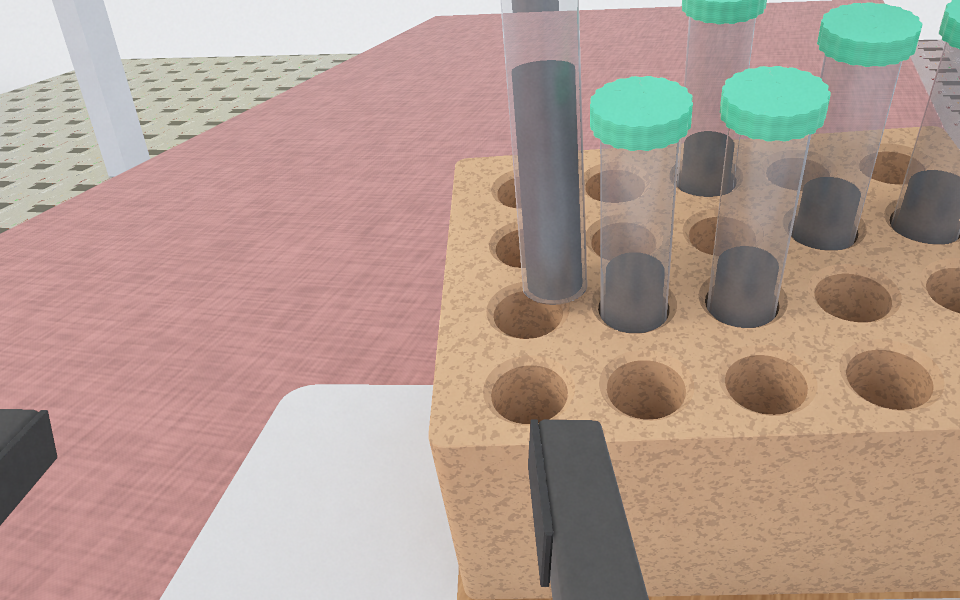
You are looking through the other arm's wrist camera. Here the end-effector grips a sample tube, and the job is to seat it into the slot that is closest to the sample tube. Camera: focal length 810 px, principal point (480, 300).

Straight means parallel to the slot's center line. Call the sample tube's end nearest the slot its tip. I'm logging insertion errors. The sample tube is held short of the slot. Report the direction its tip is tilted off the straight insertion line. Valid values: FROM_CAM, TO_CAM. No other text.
TO_CAM

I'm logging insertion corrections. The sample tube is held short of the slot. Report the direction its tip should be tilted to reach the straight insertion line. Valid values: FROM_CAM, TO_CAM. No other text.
FROM_CAM

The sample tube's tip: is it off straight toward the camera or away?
Toward, by 11.5°.

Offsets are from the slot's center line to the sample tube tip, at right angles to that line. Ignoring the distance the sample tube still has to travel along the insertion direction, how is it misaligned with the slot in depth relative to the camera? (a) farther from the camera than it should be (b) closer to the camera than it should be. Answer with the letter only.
a

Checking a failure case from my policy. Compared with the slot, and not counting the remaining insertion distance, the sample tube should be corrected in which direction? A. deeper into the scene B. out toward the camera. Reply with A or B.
B

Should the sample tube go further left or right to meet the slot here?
left

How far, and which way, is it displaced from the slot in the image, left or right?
8.5 mm right

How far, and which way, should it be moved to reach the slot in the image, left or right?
8.5 mm left
